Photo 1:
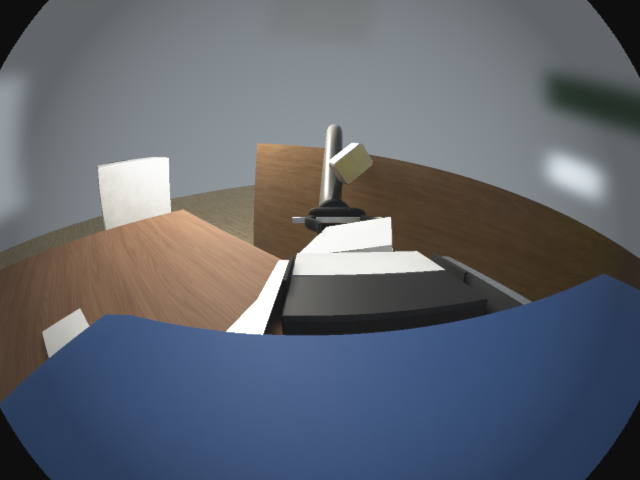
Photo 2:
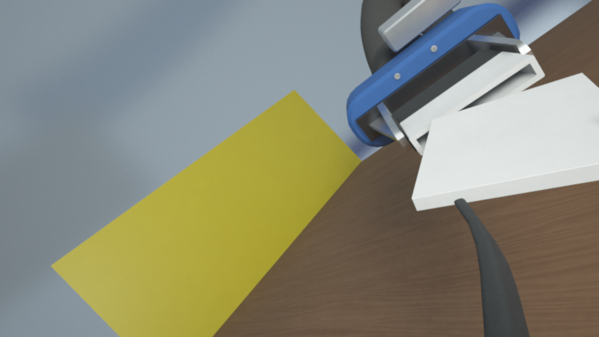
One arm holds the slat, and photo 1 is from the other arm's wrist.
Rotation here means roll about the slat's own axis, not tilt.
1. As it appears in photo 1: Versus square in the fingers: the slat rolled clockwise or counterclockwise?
counterclockwise
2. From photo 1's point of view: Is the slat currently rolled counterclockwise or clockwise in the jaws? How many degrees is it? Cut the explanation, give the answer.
counterclockwise, 13.8 degrees
